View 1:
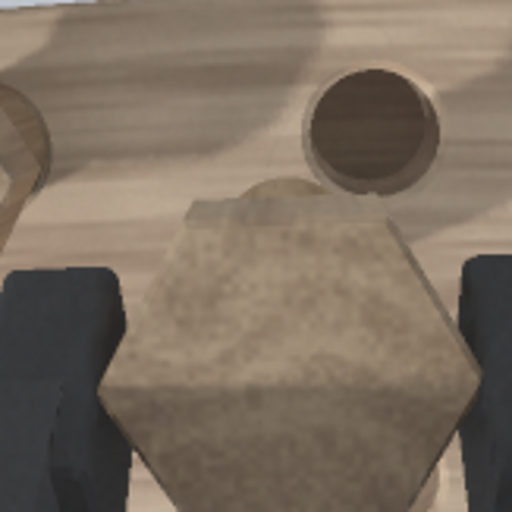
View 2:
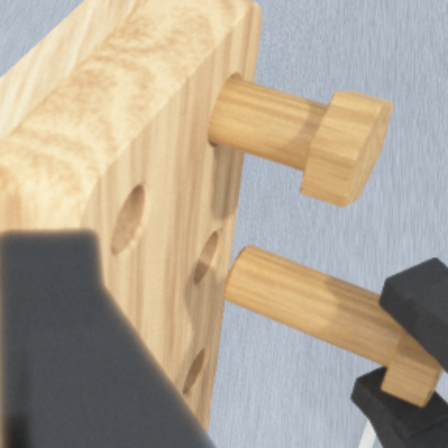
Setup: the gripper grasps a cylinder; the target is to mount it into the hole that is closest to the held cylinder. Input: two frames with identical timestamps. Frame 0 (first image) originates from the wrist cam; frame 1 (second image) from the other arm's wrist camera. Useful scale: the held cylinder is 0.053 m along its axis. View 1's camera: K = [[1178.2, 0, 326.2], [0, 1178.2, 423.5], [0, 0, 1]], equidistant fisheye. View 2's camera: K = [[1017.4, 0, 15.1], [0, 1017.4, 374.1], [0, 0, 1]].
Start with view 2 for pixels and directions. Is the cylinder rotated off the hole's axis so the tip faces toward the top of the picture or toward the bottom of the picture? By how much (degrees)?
up, 1.2 degrees
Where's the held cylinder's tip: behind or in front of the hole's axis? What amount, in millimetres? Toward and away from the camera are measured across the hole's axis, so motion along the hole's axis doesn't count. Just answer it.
in front, 15.0 mm
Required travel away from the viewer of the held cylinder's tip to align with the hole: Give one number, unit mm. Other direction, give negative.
15.0
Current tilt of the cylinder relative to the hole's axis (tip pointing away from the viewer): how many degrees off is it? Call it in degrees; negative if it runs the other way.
-0.7
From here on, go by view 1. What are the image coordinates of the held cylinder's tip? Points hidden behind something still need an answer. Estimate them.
(287, 244)
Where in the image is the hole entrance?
(375, 134)
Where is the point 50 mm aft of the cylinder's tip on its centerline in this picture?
(291, 374)
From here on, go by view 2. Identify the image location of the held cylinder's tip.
(236, 271)
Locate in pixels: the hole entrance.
(208, 259)
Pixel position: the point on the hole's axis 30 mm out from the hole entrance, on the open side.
(315, 299)
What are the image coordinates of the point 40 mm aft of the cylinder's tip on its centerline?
(392, 334)
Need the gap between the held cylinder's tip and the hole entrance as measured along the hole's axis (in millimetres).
12.0 mm
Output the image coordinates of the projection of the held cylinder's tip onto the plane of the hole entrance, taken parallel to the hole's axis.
(192, 255)
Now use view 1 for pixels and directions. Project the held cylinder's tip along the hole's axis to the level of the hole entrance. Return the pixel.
(289, 227)
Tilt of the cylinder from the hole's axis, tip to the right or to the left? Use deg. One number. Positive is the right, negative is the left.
-1.3
